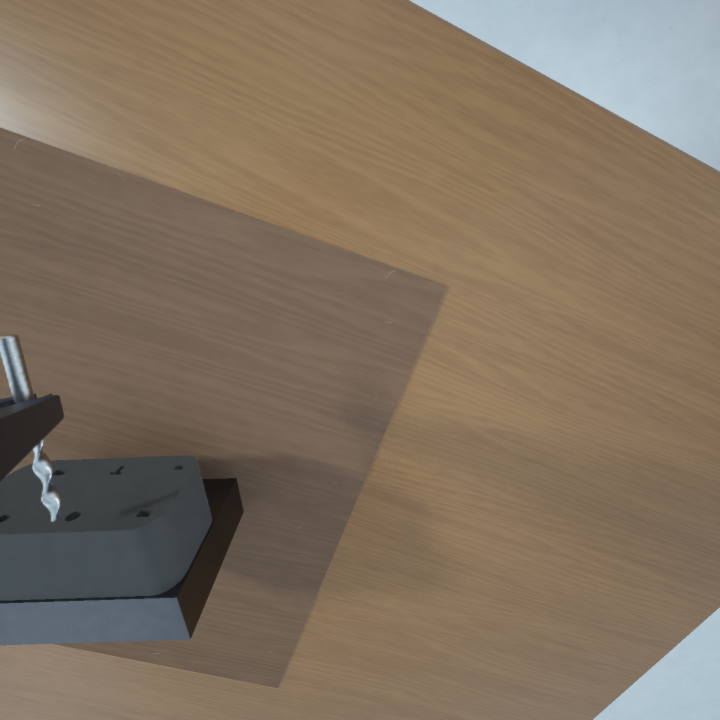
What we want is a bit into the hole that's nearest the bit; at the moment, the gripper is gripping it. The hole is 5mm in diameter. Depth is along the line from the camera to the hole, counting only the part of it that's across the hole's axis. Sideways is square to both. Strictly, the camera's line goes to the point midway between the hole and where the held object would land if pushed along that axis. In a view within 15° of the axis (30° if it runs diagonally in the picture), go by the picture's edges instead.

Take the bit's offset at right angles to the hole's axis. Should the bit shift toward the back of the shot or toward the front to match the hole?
Toward the back

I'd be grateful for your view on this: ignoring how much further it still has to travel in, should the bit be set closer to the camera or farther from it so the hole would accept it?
farther

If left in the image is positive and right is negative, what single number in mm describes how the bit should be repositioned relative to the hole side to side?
-4.2 mm

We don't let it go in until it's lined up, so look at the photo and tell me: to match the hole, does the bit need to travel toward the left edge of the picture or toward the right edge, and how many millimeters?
Toward the right edge, 4.2 mm

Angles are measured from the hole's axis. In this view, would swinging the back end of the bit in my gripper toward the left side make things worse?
No

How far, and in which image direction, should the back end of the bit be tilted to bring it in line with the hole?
6° to the left

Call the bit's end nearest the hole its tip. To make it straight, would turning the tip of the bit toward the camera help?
No

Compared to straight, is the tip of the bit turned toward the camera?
Yes
